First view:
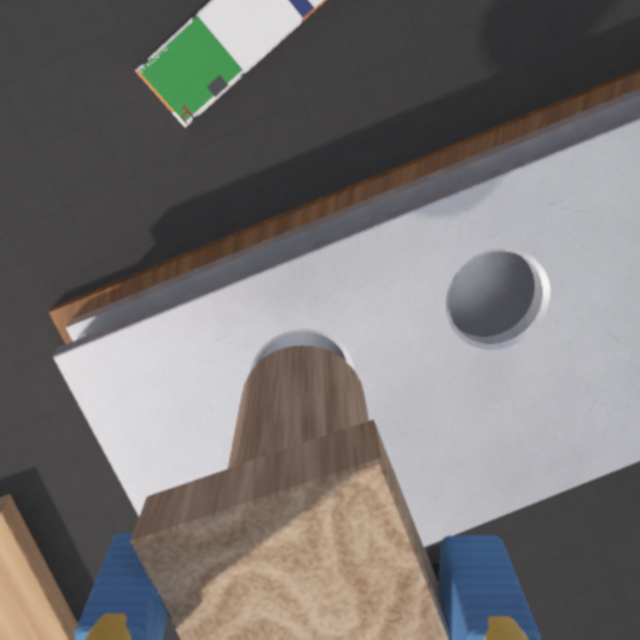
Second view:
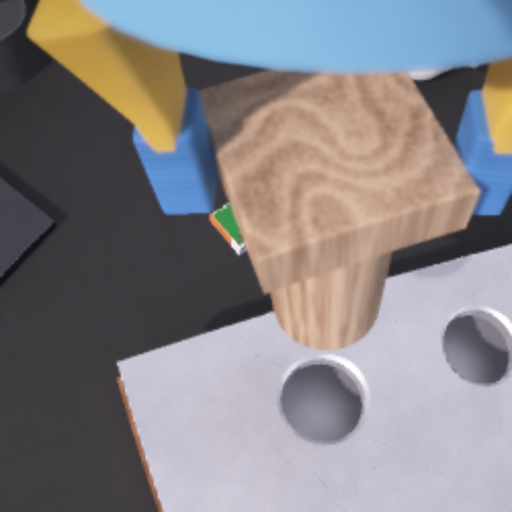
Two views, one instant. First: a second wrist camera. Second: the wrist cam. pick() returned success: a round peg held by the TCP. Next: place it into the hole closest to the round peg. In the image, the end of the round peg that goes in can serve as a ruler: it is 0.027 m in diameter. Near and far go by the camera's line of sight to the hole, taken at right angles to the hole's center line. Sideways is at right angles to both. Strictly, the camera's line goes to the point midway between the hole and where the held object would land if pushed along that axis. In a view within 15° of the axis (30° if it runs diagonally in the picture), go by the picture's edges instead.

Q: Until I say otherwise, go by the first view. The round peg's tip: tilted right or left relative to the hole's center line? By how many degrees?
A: Right, 7°
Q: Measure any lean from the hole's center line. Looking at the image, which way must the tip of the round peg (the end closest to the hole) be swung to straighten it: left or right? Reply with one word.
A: left
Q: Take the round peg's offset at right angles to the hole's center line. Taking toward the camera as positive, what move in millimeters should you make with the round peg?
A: -15.3 mm
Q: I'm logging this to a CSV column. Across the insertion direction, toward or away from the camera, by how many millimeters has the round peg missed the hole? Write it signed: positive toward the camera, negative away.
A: 15.3
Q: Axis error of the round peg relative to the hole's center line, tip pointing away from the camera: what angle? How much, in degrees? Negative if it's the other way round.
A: 3
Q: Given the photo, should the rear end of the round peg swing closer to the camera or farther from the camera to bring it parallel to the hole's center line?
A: Farther
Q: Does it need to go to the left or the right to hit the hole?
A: right
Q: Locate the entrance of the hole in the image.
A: (302, 378)
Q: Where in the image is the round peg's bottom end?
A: (303, 403)
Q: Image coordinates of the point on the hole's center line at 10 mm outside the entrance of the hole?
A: (306, 394)
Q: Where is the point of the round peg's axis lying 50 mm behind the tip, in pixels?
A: (301, 539)
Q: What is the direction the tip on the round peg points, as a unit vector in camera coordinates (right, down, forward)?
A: [0.02, -0.30, 0.95]
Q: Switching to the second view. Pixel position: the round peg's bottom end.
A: (326, 300)
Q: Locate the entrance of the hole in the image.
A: (324, 398)
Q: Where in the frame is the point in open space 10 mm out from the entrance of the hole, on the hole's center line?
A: (328, 390)
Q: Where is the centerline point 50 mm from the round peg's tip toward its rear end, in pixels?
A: (328, 188)
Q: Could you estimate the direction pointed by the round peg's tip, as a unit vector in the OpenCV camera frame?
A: [0.00, 0.26, 0.97]
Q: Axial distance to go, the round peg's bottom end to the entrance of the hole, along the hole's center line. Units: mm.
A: 45.0 mm
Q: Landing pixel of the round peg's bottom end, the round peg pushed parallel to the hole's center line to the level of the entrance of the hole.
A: (307, 354)
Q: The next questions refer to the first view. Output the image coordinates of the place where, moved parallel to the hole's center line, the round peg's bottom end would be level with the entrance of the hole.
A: (282, 331)
